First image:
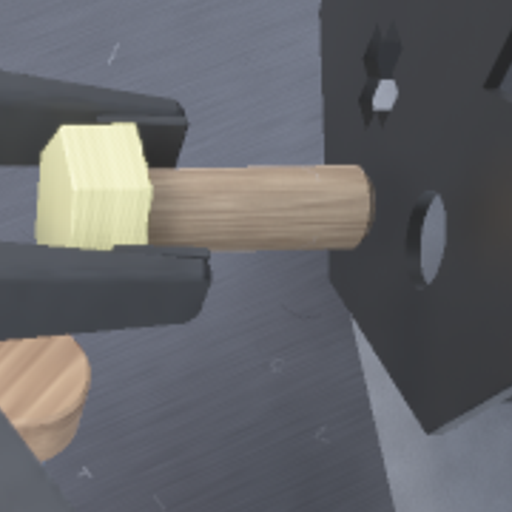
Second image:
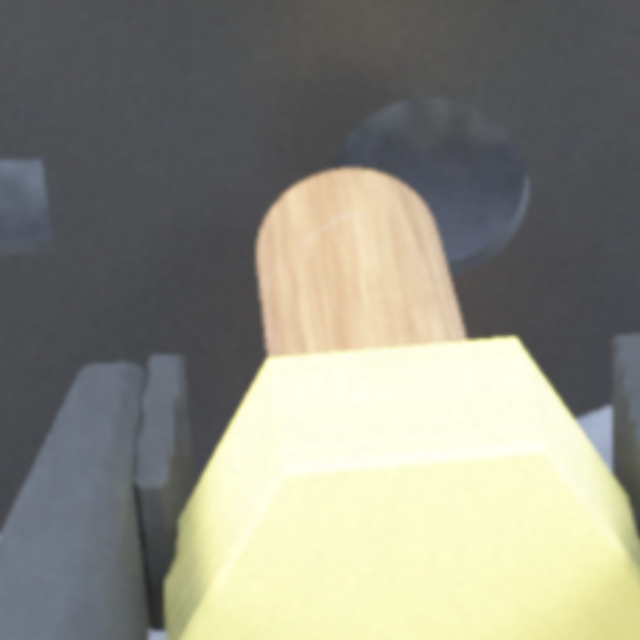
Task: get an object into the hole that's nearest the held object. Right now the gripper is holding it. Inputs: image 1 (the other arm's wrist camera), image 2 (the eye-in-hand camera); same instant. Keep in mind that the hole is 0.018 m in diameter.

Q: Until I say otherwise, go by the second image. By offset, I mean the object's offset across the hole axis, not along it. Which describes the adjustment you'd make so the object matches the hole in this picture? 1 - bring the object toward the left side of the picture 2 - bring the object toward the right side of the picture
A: 2
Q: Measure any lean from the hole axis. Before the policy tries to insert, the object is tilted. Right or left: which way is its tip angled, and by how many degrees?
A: Left, 5 degrees
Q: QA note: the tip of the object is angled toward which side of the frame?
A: Left
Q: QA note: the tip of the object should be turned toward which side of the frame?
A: Right
